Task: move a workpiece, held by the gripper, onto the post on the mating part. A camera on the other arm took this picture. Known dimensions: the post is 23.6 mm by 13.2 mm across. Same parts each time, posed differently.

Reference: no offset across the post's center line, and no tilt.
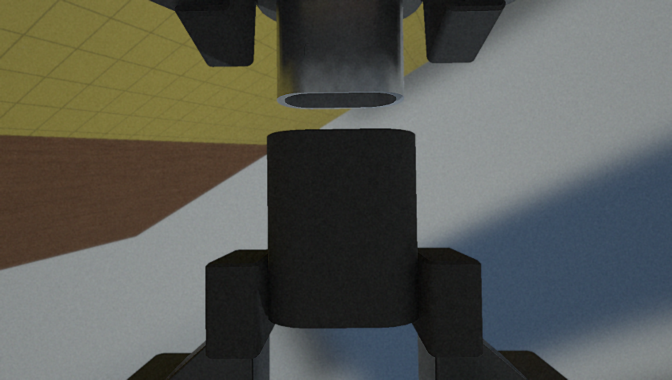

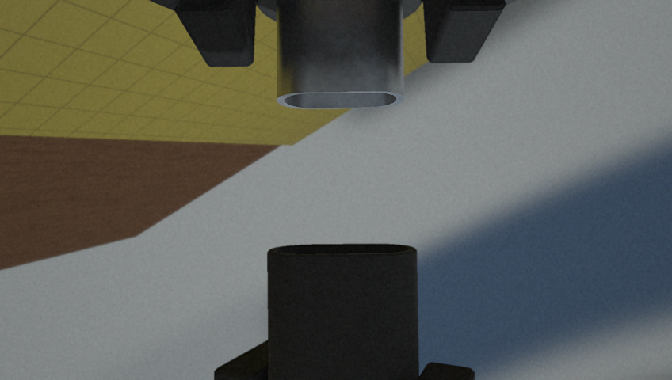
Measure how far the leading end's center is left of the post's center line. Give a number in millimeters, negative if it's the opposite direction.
0.1
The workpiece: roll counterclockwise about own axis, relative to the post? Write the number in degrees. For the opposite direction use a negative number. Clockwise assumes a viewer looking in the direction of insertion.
0.0
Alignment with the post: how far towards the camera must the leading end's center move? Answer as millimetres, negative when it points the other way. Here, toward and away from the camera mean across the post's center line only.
0.0
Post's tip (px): [340, 100]
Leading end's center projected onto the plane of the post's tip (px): [340, 100]

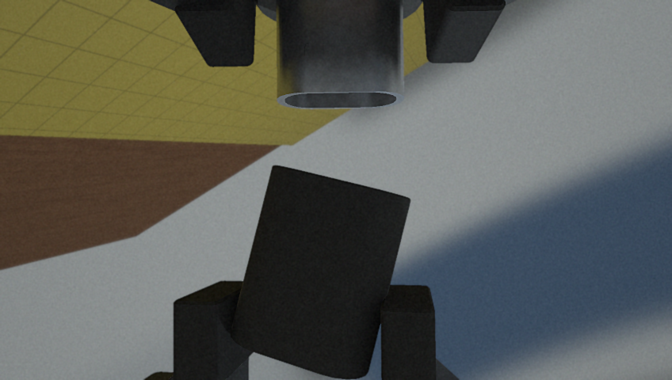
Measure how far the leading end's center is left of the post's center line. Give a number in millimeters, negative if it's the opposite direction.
0.0
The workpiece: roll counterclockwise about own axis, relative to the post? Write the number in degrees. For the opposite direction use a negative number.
9.4
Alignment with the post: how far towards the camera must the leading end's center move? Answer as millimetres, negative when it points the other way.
3.1
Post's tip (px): [340, 100]
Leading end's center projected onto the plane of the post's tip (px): [340, 104]

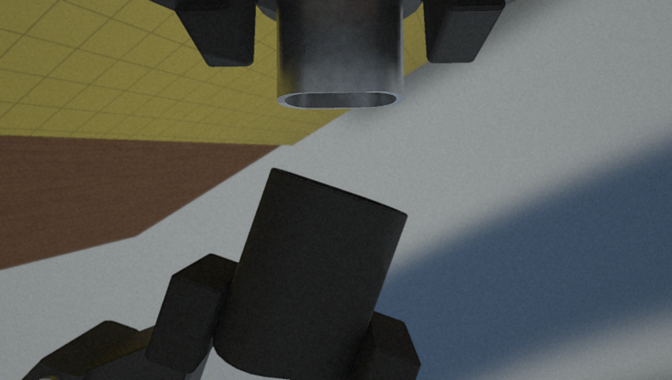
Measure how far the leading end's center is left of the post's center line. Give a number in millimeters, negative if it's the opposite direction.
0.0
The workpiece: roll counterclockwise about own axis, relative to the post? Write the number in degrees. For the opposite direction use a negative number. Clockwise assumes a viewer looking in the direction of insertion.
-24.8
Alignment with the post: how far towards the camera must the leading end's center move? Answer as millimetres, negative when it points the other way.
0.4
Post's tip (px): [340, 100]
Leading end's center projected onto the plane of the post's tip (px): [340, 101]

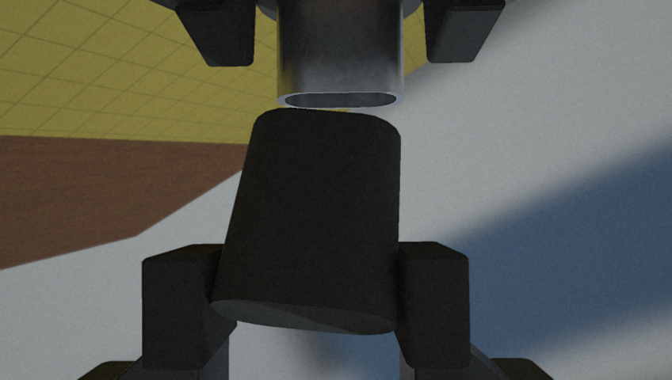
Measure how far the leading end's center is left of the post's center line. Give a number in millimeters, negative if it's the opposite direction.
2.6
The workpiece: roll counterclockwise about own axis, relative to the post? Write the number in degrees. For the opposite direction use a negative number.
0.0
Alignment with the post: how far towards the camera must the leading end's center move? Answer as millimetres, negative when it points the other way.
0.0
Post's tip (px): [340, 100]
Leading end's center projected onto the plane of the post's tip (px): [326, 101]

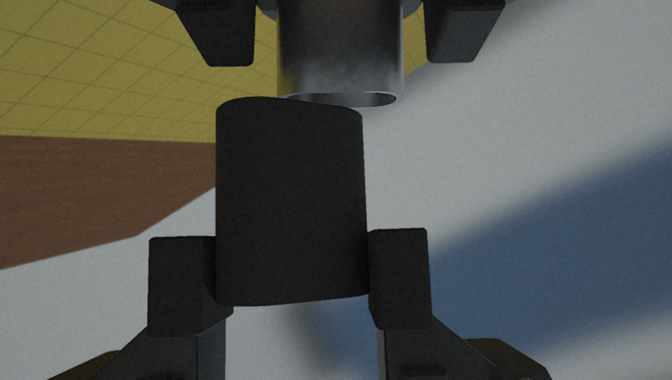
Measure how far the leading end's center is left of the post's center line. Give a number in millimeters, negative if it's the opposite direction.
9.2
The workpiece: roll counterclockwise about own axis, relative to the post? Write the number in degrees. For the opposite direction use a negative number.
-28.2
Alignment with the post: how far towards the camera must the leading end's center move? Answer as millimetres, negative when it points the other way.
0.5
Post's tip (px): [340, 100]
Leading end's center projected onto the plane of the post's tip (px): [291, 101]

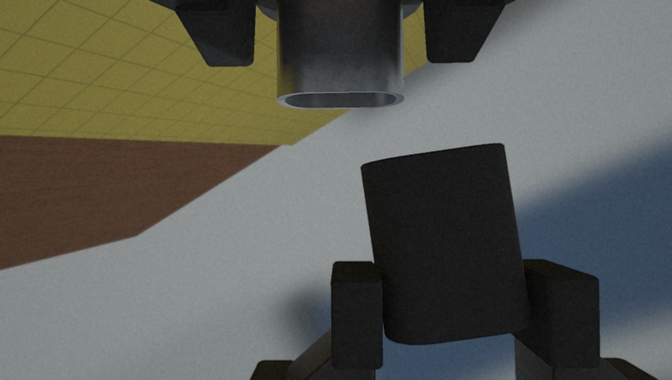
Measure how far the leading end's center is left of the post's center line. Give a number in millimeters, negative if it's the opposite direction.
-16.8
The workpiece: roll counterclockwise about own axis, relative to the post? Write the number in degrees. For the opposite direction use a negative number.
0.0
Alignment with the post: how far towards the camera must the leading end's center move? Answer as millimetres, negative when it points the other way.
5.5
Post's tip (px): [340, 100]
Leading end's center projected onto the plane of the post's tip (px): [429, 104]
